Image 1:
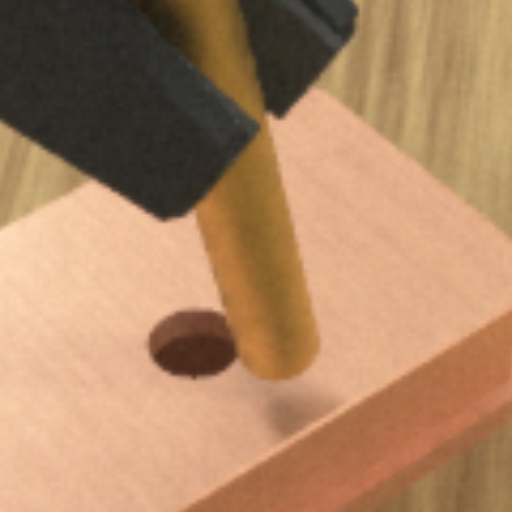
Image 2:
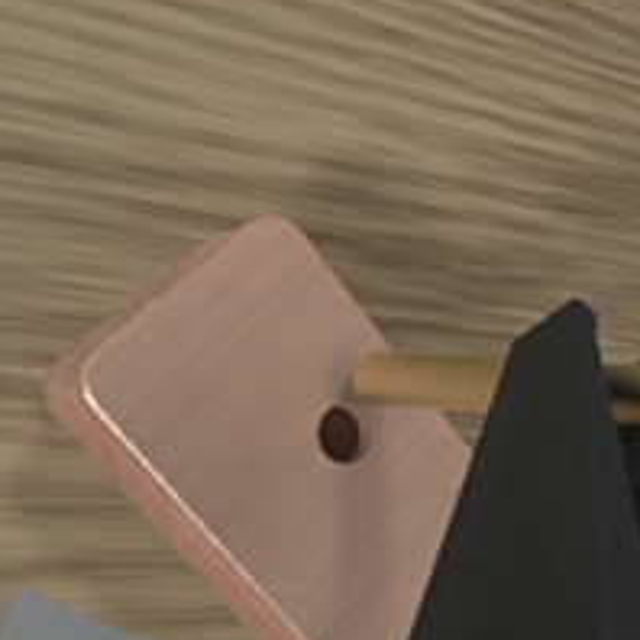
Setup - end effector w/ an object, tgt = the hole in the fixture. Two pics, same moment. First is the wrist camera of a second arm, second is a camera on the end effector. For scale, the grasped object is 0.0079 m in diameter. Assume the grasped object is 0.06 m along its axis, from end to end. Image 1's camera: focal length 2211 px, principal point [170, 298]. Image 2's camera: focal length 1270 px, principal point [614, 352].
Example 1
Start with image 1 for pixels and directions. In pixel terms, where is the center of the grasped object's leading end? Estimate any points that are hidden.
[278, 344]
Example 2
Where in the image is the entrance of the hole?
[195, 343]
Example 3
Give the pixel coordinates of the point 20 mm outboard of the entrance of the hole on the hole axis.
[186, 190]
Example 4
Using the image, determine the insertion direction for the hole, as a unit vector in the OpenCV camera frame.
[0.05, 0.69, 0.72]
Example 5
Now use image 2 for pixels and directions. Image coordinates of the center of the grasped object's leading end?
[374, 378]
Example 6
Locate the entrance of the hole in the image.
[345, 433]
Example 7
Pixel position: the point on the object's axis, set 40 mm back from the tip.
[576, 391]
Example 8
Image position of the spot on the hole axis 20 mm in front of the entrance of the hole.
[413, 427]
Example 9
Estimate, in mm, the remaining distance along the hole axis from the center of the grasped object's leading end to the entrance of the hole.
4 mm
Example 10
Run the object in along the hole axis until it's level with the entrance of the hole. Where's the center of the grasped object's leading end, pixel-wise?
[362, 380]
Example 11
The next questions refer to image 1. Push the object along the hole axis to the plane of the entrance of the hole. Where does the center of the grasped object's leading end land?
[279, 370]
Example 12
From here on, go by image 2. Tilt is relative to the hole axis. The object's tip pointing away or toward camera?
toward
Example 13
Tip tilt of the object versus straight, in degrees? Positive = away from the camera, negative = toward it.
-11°
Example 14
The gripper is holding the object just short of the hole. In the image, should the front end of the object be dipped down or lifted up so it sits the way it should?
down
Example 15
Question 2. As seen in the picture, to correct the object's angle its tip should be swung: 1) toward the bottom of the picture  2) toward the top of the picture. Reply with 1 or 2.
1
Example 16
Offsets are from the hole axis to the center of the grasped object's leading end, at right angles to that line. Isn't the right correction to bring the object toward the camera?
Yes
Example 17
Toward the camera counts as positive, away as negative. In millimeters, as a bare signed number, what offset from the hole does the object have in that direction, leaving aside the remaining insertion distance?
-4
